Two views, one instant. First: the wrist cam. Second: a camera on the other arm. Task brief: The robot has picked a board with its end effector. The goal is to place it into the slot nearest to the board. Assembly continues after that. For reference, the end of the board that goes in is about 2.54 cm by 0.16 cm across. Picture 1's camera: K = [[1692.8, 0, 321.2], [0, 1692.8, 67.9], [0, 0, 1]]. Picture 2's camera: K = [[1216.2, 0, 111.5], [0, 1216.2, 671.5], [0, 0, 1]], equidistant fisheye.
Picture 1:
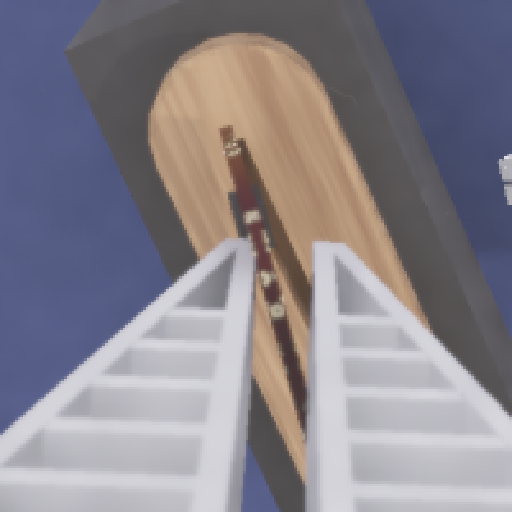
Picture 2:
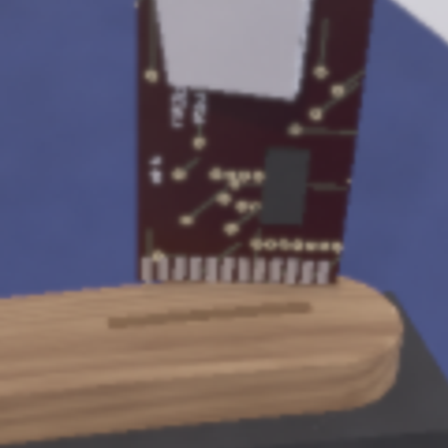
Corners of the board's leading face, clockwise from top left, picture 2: (135, 275), (335, 279), (336, 287), (135, 282)
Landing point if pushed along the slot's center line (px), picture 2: (235, 305)
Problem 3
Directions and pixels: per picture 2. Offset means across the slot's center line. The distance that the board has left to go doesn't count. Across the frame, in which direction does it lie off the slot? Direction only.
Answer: right
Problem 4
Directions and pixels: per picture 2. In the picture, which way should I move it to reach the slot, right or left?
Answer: left
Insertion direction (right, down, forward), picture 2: [0.03, 0.67, 0.74]
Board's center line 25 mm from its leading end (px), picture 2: (248, 107)
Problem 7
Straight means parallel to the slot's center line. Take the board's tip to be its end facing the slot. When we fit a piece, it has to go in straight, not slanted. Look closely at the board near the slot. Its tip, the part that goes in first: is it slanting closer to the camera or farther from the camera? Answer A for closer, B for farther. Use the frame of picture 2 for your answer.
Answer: B
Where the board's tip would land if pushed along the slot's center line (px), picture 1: (253, 218)
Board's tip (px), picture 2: (236, 280)
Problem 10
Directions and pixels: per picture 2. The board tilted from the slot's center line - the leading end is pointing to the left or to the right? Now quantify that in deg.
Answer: Left, 1.7 degrees
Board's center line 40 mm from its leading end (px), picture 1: (281, 326)
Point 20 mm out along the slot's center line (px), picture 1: (274, 291)
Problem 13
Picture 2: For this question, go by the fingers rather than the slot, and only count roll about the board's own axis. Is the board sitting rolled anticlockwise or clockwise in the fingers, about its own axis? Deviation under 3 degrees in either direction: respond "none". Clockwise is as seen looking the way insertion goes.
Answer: Anticlockwise
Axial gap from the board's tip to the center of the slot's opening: 3.8 mm
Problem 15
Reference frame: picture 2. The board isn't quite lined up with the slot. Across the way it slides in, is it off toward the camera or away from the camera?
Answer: away
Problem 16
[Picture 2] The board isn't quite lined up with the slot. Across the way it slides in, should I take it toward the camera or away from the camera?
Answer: toward
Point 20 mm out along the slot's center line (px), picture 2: (214, 172)
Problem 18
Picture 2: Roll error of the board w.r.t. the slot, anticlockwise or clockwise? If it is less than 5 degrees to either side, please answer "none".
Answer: Clockwise
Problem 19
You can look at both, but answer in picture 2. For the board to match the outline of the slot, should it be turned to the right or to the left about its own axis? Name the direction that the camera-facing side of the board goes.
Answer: Right
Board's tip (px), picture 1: (252, 227)
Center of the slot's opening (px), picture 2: (211, 314)
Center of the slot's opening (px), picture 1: (277, 238)
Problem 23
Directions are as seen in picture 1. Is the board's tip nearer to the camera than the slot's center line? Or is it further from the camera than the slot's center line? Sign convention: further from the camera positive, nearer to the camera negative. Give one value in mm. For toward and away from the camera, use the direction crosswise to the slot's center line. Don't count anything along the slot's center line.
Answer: -2.3
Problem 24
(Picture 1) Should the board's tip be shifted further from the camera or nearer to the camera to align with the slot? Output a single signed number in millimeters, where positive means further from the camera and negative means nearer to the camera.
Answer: 2.3
